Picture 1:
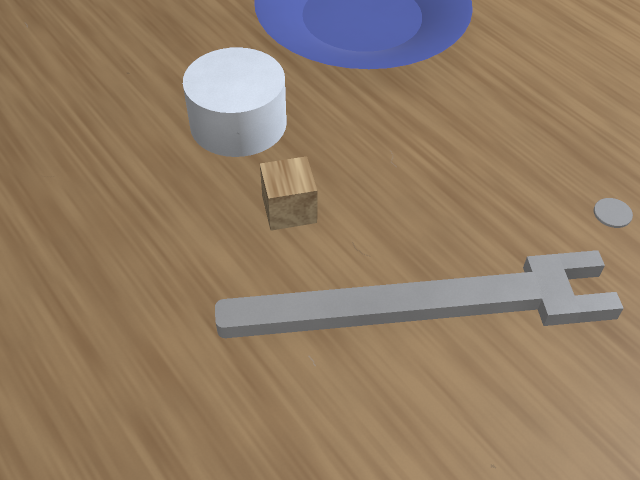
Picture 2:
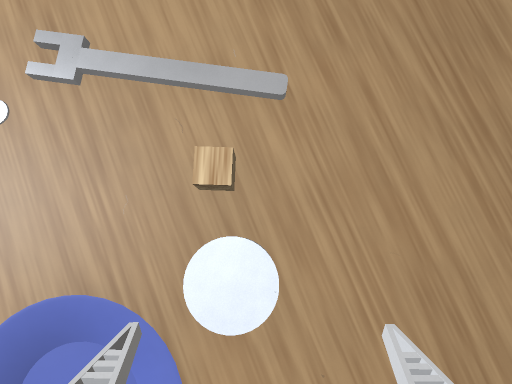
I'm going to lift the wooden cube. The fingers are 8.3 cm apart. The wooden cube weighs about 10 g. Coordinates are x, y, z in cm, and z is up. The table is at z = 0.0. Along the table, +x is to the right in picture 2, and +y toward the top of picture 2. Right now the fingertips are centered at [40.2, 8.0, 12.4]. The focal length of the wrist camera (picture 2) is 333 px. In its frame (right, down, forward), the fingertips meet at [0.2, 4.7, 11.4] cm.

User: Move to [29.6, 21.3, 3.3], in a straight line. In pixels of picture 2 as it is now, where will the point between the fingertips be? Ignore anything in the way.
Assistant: [103, 85]

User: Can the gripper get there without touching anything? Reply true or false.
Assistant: true
